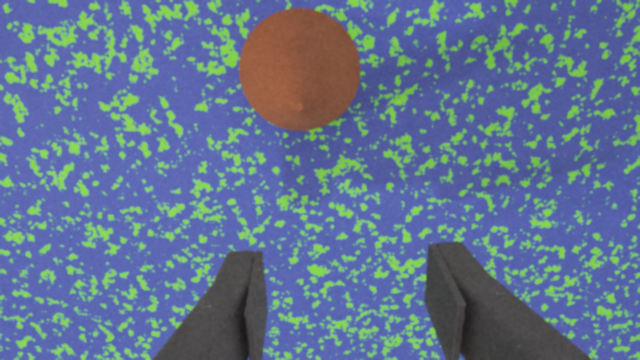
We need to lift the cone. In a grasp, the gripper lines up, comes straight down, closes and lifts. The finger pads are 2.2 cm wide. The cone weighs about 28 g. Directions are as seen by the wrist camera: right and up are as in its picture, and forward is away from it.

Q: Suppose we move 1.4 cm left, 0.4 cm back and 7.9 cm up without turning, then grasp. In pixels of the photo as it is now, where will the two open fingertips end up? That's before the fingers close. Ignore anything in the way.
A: [219, 24] and [385, 19]

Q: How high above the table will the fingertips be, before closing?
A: 2.9 cm

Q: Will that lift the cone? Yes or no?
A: No

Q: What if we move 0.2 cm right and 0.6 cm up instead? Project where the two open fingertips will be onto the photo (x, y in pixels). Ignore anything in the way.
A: [273, 261] and [433, 254]

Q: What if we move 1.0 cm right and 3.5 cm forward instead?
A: [301, 260] and [430, 255]

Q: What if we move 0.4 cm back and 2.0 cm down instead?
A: [264, 346] and [428, 339]
